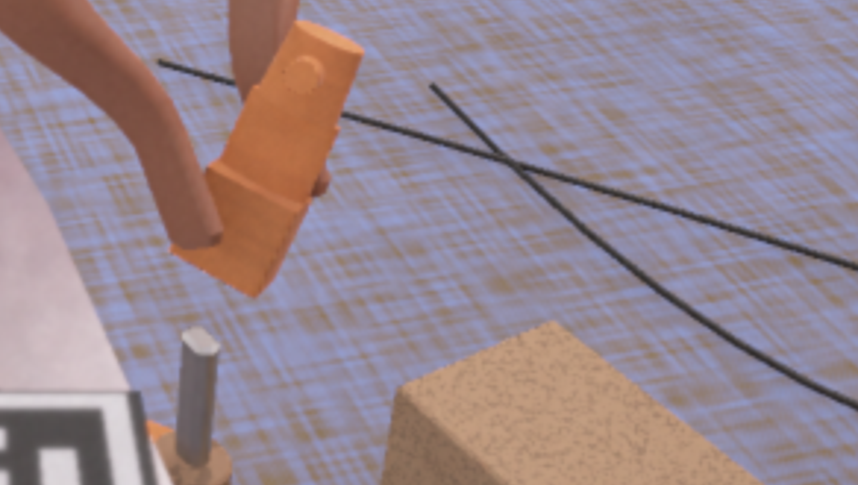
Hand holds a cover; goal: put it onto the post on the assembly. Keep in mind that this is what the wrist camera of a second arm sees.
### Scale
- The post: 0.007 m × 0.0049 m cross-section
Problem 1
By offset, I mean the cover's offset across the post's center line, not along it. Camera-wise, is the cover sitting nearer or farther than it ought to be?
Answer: farther
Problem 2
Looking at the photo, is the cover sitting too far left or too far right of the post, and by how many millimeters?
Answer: Too far right, 2.3 mm
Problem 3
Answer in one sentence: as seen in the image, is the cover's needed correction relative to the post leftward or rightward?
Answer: Its needed correction is leftward.
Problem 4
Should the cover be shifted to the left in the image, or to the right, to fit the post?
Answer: It should be shifted to the left.
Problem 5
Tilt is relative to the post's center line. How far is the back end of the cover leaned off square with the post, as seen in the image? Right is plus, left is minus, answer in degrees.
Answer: 19°
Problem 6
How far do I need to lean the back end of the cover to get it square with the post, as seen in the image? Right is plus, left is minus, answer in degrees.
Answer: -19°
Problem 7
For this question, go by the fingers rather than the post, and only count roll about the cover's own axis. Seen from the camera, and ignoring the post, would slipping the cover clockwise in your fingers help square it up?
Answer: Yes
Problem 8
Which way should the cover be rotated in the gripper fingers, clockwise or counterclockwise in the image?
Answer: Clockwise
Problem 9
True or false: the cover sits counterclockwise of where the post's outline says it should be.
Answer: True.
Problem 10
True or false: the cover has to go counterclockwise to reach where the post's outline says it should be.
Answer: False.
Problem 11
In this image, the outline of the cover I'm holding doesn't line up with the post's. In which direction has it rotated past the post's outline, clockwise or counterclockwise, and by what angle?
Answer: Counterclockwise, 31°.
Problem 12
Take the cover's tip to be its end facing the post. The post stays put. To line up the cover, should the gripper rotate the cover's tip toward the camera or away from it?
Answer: Rotate the tip 18° away from the camera.
